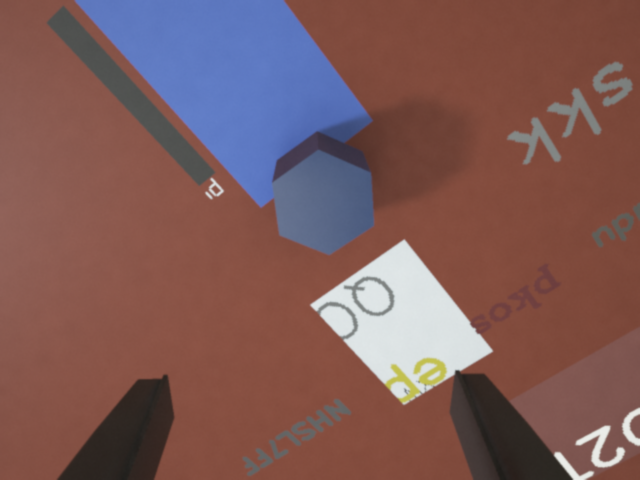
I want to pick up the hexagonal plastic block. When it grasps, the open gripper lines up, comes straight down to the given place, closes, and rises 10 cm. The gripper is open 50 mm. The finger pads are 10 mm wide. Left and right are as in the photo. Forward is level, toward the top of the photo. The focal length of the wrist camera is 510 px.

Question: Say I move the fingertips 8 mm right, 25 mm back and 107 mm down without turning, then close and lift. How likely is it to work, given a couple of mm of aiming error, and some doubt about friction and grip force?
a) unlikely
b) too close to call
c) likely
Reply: a
